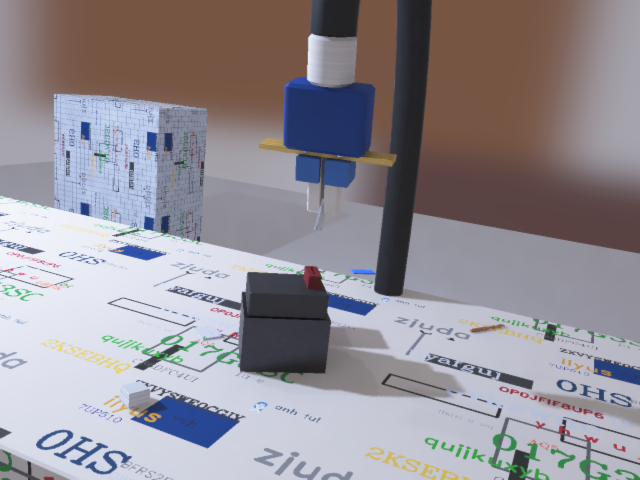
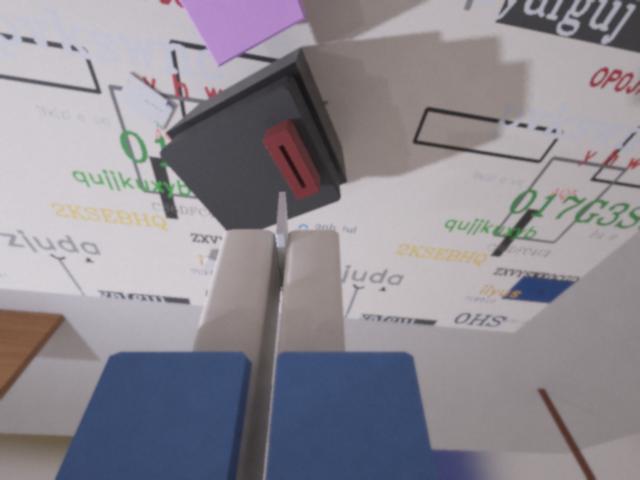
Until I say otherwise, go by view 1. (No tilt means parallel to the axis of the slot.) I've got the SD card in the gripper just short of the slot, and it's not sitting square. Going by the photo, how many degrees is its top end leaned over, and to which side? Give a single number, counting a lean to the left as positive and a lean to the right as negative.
-9°
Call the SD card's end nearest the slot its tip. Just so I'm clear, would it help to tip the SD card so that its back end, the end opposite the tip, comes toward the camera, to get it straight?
Yes
